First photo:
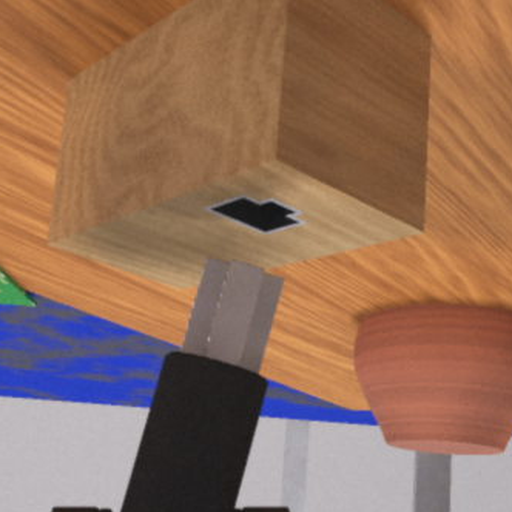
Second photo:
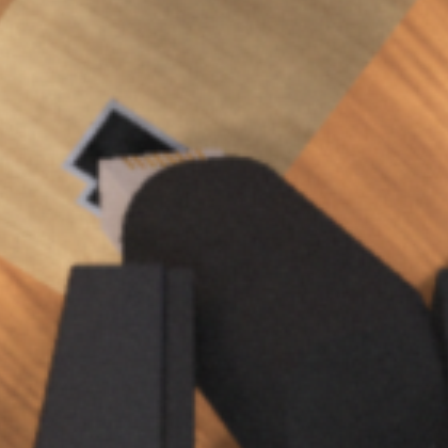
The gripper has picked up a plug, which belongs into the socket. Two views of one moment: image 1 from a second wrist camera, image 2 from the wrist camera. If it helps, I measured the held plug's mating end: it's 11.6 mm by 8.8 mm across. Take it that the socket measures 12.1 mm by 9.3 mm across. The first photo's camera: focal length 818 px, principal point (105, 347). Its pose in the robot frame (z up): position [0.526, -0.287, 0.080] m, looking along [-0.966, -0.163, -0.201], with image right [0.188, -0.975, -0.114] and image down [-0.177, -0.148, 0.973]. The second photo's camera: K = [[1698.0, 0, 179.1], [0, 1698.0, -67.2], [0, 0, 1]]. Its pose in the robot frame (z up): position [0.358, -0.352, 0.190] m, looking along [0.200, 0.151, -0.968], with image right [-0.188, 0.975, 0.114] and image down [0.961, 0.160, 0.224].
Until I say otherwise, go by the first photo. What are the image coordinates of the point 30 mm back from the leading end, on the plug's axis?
(189, 465)
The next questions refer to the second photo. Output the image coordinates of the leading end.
(159, 187)
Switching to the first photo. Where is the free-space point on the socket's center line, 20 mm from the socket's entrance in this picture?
(244, 344)
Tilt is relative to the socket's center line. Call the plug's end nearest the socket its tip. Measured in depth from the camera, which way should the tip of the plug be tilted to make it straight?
Away from the camera
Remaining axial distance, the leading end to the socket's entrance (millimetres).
8.6 mm
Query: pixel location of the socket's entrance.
(255, 215)
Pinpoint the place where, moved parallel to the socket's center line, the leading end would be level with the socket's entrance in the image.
(247, 217)
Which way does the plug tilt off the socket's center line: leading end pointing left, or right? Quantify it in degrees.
Right, 10 degrees
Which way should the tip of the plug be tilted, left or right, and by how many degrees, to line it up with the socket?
Left, 10 degrees
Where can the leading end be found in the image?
(243, 271)
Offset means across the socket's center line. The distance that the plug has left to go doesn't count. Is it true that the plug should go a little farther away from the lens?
No
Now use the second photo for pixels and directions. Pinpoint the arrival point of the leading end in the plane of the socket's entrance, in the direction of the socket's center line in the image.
(150, 155)
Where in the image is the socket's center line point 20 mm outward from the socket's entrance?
(163, 250)
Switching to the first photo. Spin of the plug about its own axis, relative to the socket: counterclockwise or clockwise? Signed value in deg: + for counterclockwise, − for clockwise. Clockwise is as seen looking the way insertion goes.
37
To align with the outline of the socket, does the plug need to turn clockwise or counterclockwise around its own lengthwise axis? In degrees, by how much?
Clockwise, 37 degrees
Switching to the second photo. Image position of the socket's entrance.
(141, 168)
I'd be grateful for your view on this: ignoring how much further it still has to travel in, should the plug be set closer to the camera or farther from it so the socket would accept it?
farther
